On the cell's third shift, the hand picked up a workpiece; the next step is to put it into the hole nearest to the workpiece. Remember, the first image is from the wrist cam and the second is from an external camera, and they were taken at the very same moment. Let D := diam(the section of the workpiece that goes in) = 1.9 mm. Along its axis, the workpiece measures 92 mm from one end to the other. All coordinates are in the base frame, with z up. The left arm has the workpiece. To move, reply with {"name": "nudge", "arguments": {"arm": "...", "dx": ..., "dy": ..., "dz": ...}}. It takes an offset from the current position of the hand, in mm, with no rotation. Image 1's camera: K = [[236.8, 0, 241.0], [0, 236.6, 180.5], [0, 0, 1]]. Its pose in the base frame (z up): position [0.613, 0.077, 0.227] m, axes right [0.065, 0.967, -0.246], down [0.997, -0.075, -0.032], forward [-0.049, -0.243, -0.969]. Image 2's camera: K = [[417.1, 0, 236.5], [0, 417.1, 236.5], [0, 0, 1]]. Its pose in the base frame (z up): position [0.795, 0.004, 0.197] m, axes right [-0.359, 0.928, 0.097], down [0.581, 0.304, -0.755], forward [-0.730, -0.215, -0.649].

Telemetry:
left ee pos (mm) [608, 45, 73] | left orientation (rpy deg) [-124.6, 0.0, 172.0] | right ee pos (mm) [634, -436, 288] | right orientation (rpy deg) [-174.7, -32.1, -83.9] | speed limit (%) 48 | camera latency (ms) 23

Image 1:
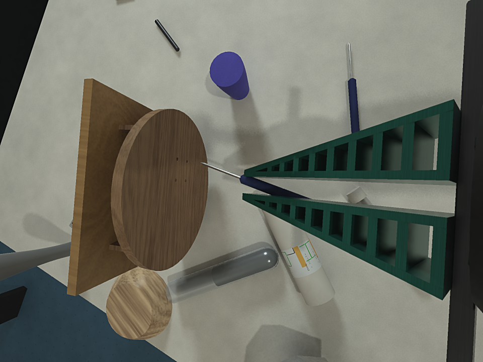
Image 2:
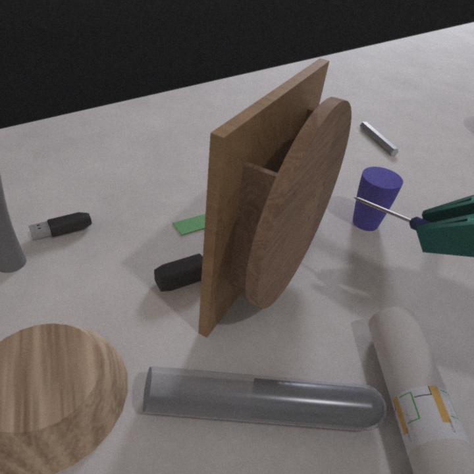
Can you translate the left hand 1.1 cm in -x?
{"name": "nudge", "arguments": {"arm": "left", "dx": -11, "dy": 0, "dz": 0}}
